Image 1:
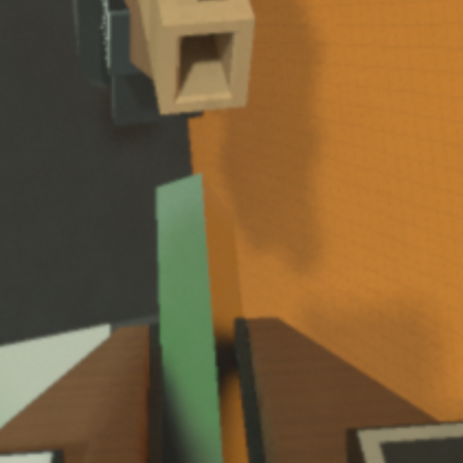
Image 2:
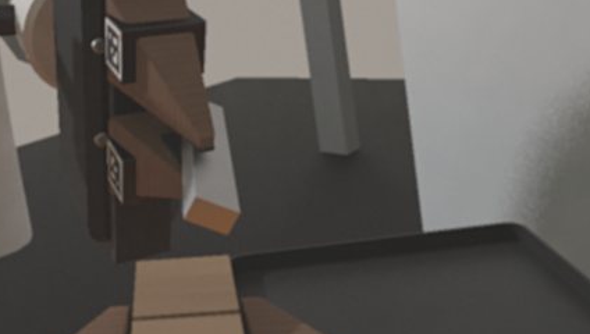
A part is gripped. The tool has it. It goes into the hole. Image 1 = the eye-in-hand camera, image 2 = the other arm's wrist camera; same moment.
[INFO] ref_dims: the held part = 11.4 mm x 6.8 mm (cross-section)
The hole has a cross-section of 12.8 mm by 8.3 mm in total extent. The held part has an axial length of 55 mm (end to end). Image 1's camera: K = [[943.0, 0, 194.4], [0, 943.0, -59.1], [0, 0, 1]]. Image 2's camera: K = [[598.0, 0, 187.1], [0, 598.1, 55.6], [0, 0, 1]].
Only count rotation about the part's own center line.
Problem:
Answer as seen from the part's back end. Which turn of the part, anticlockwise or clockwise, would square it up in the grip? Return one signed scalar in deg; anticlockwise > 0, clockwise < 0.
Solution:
-22

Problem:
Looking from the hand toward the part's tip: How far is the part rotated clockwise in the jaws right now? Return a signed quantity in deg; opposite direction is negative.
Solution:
-22

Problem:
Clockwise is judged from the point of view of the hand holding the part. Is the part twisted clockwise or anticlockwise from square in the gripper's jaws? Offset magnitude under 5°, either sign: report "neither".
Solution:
Anticlockwise

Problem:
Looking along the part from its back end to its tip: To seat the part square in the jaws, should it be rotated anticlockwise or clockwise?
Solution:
Clockwise
